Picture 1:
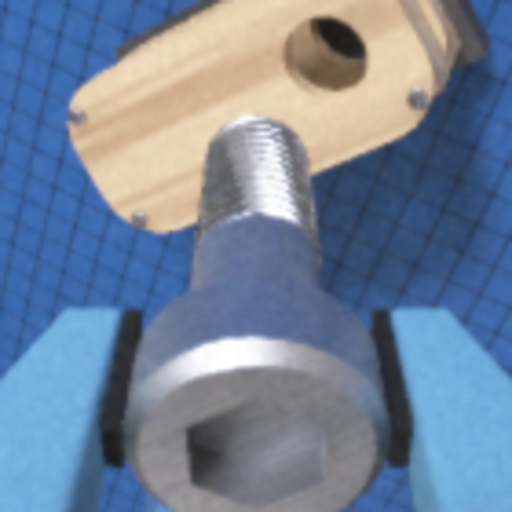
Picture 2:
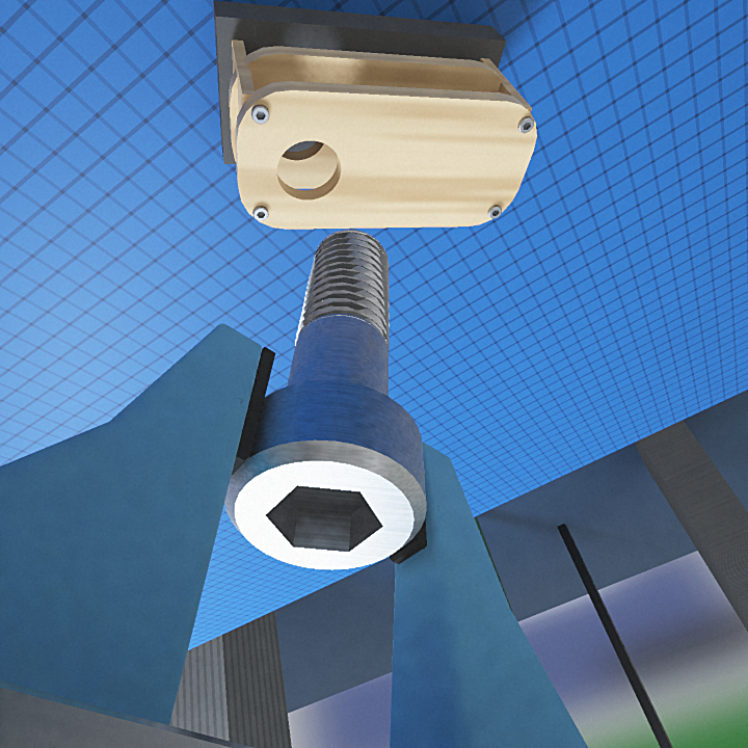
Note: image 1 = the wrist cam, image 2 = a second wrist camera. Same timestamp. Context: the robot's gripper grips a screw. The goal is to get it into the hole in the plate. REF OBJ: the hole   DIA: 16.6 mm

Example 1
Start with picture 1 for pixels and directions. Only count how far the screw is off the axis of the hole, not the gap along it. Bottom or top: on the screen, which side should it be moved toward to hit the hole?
top
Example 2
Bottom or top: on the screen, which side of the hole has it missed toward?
bottom
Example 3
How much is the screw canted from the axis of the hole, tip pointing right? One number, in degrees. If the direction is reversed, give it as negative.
-18
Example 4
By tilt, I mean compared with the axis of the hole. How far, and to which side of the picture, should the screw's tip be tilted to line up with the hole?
18° to the right
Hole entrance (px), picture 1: (325, 58)
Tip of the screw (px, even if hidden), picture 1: (256, 161)
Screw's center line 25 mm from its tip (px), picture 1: (256, 244)
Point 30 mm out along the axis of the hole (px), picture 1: (278, 116)
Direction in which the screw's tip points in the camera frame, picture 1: [0.00, -0.30, 0.95]
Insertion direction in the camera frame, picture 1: [0.32, -0.29, 0.90]
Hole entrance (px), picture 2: (309, 171)
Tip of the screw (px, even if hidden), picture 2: (351, 262)
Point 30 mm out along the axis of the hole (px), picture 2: (331, 243)
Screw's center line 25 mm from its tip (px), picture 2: (344, 332)
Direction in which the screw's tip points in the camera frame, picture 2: [0.02, -0.64, 0.77]
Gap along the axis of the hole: 40 mm
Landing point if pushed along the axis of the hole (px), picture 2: (318, 161)
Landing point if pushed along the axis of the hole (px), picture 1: (323, 75)
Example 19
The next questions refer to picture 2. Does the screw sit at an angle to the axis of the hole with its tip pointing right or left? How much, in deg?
12° right
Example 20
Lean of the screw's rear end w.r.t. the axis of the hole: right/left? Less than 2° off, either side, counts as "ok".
Left
